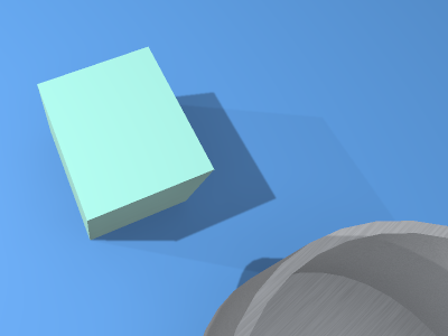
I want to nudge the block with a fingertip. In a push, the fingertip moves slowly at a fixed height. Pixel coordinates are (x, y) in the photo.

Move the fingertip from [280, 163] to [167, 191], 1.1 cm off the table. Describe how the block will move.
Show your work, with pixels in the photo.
In the photo, it goes mostly left.
The center of mass is at [117, 147]. Projected to the push's height, it's at [116, 158].
The push's line passes below the center of mass.
Pushing left, below the center of mass, turns it clockwise.
Answer: It slides, and turns clockwise by about 25° (seen from above).
